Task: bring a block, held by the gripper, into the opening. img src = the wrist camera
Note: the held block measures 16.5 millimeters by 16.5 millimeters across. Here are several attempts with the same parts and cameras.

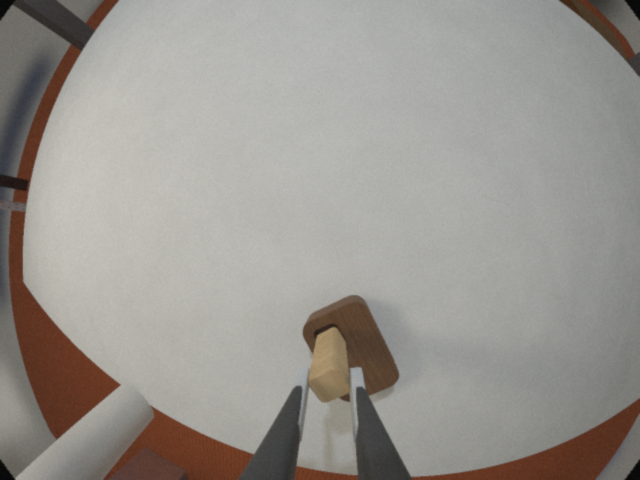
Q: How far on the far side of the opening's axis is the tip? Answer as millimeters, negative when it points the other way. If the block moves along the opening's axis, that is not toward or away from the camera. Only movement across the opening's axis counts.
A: -2.5

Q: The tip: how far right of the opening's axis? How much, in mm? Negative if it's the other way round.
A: 1.4

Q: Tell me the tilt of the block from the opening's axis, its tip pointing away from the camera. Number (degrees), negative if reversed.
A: 2
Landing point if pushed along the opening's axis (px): (331, 335)
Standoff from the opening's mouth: 9.7 mm

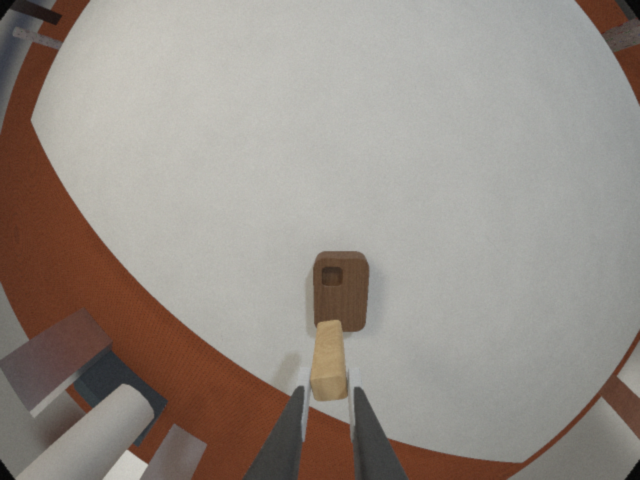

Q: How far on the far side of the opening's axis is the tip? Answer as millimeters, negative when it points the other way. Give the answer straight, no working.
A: 13.4

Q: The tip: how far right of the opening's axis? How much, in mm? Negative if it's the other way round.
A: 0.8

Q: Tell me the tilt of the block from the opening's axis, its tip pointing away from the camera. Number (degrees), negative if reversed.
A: 7
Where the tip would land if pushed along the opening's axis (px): (332, 289)

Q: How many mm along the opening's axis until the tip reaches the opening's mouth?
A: Can't tell exactly from this far: roughly 63 to 87 mm. A closer look would settle it.
